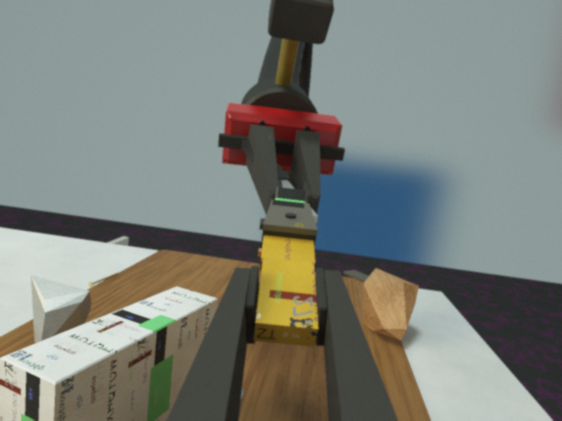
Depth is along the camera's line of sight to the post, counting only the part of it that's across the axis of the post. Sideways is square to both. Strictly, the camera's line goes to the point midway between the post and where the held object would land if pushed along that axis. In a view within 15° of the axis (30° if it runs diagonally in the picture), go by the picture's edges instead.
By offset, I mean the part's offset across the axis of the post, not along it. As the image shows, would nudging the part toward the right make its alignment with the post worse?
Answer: No
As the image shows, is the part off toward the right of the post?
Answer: No
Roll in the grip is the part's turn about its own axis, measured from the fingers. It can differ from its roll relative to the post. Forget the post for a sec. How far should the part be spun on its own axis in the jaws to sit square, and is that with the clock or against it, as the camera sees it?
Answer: 6 degrees against the clock
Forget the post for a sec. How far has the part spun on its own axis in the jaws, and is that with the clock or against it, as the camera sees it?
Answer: 6 degrees with the clock
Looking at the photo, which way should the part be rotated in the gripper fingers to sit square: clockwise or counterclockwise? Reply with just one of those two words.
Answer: counterclockwise
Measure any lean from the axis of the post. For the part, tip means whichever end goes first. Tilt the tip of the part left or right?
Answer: Left
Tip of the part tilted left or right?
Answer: Right
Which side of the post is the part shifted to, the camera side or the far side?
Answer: The camera side, 22.2 mm.
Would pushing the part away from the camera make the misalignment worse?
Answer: No
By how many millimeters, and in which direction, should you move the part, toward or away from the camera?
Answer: 22.2 mm away from the camera
